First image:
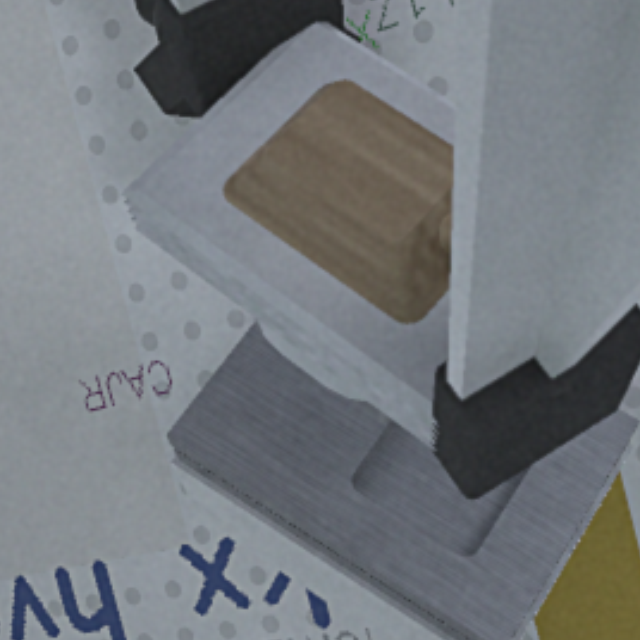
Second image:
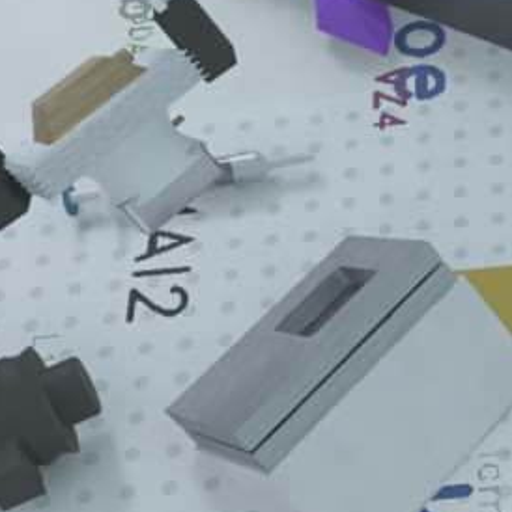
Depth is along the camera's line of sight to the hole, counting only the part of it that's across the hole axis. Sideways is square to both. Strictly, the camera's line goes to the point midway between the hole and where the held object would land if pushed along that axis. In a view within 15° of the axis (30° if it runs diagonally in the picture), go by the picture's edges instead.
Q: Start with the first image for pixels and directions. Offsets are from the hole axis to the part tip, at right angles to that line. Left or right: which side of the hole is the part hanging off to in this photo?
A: left
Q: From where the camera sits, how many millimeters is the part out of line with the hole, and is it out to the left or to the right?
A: 15.4 mm, to the left
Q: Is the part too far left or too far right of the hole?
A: left
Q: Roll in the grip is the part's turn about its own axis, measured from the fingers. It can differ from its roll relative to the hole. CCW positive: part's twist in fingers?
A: +19°
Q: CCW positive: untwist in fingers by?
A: -19°
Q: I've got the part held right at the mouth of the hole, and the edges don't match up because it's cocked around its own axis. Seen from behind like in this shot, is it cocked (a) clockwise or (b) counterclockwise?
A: a
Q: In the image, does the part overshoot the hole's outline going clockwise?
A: Yes.
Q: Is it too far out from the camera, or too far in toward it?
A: Too far out from the camera, 5.3 mm.
